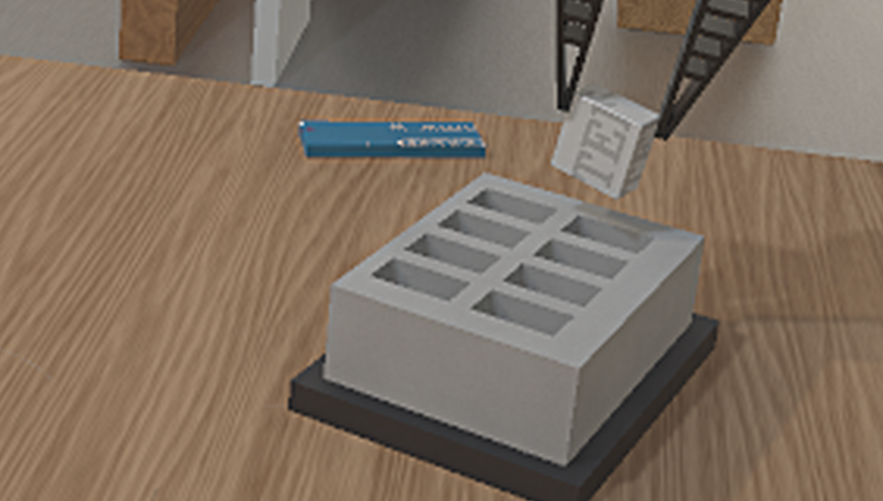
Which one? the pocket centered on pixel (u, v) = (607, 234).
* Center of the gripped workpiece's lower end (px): [593, 177]
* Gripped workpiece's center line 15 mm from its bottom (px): [607, 133]
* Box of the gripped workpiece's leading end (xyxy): [550, 154, 637, 200]
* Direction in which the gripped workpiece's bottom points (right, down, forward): [-0.22, 0.88, 0.42]
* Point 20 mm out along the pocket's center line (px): [616, 173]
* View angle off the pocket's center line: 65.2 deg
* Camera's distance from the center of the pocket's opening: 53.9 cm
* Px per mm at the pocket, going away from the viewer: 1.4
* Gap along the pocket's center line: 14 mm
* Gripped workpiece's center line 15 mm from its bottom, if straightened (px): [600, 131]
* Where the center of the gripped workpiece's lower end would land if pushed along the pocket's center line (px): [588, 218]
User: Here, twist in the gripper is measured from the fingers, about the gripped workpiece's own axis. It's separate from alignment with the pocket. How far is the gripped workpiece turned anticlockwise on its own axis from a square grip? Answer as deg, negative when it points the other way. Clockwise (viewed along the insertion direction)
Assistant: -26.5
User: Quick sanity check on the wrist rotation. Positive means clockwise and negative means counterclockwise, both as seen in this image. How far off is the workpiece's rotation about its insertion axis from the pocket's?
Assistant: 7.2°
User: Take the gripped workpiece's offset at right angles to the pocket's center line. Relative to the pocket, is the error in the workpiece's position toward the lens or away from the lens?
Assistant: Away from the lens
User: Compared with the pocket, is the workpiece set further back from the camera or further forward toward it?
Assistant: Further back
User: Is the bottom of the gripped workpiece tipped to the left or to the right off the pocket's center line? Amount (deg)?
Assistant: 9.1 deg left
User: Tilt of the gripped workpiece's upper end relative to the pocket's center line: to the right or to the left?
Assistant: Right
